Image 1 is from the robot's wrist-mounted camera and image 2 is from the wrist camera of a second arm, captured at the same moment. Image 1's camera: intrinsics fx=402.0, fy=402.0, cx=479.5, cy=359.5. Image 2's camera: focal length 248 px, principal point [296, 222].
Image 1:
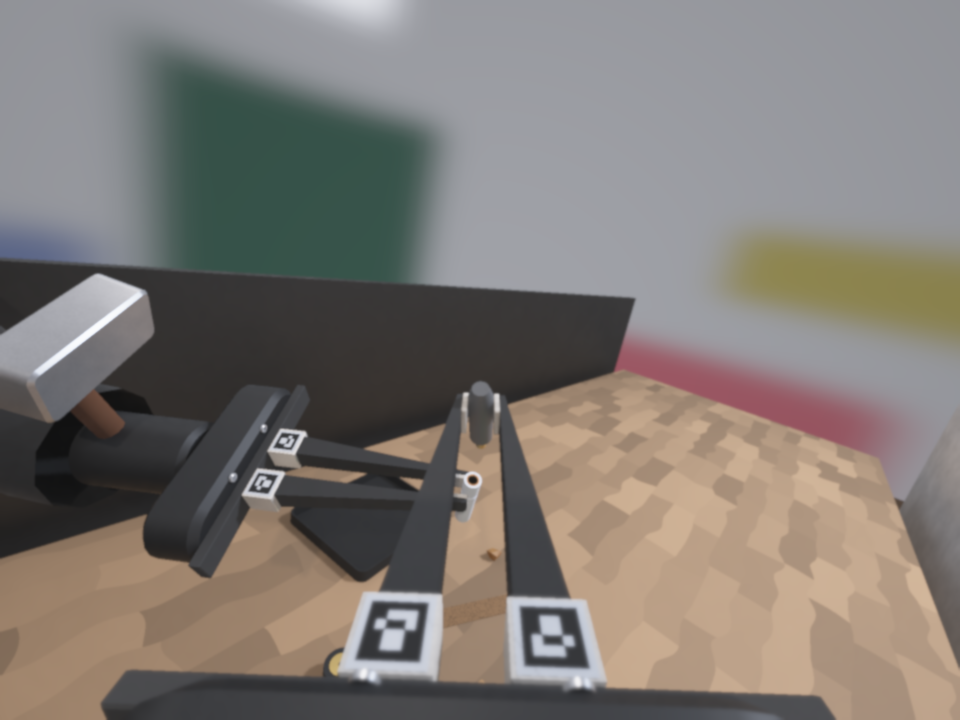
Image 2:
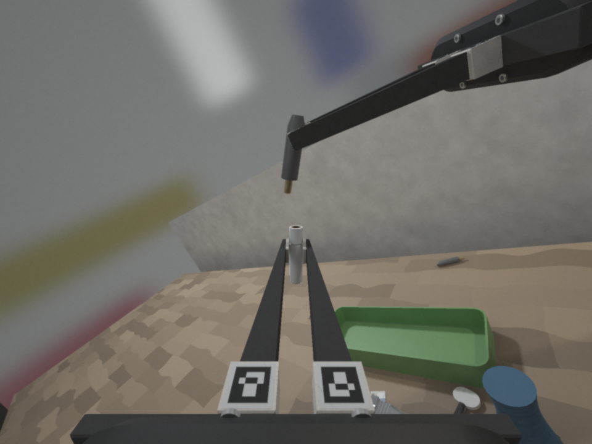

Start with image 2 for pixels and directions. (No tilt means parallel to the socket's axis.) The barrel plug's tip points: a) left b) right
a
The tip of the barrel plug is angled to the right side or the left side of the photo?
It is angled to the left side.
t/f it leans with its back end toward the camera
true
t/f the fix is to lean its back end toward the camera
false
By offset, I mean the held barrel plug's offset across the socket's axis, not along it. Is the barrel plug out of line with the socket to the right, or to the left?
left
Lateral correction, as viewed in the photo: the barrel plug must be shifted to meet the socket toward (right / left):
Right
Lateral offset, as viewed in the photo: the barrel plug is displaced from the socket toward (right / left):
Left
